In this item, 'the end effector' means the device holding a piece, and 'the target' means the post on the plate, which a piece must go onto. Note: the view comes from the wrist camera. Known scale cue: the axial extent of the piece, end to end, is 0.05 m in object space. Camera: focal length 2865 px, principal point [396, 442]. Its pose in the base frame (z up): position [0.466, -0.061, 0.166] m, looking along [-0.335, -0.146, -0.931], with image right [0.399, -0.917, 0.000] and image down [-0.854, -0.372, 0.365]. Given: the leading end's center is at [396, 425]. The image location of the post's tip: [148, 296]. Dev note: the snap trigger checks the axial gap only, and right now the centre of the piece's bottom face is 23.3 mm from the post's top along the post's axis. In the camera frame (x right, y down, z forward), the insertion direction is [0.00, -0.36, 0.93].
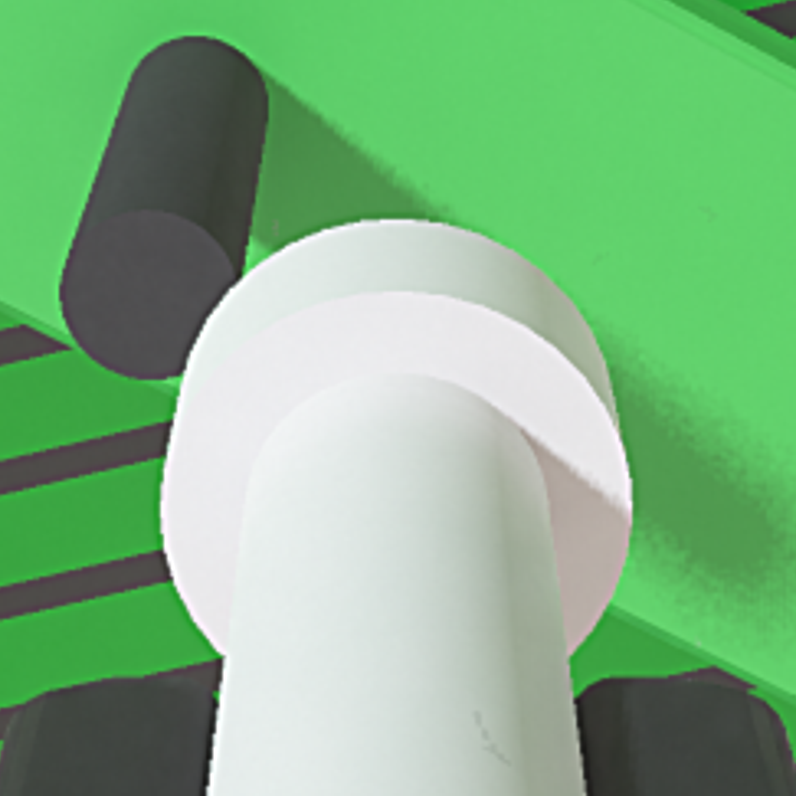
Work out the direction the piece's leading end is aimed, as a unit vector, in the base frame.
[0.00, 0.00, -1.00]
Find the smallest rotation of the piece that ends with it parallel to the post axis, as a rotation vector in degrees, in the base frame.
[0, 0, 0]
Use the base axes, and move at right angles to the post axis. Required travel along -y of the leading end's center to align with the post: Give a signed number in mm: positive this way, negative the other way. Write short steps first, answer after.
Move right ≈ -10.5 mm, along [0.27, -0.96, 0.00]
Move farther from the camera ≈ 4.3 mm, along [-0.96, -0.27, 0.00]
y: -10.5 × -0.96 + 4.3 × -0.27 = 8.9 mm
So: -8.9
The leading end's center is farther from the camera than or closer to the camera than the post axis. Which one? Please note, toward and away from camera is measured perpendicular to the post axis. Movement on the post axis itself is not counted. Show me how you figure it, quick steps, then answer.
Leading end at [396, 425], post at [148, 296]
Gap along the axis ≈ 23.3 mm
Pushed straight on, it lands at [396, 236]
Its miss has a component of 92.3 px closer to the camera
Scale that way ≈ 21.42 px/mm
Offset = 92.3 / 21.42 = 4.3 mm
So: closer
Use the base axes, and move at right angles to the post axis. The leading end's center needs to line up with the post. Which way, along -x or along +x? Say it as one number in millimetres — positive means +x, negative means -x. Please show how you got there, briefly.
Move right ≈ -10.5 mm, along [0.27, -0.96, 0.00]
Move farther from the camera ≈ 4.3 mm, along [-0.96, -0.27, 0.00]
x: -10.5 × 0.27 + 4.3 × -0.96 = -7.0 mm
So: -7.0
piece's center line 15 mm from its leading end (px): [396, 595]
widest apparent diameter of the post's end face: 180 px
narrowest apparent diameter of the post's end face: 168 px
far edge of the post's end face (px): [139, 379]
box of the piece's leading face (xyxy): [180, 218, 613, 622]
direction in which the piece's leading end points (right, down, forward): [0.00, -0.36, 0.93]
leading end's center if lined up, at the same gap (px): [98, 496]
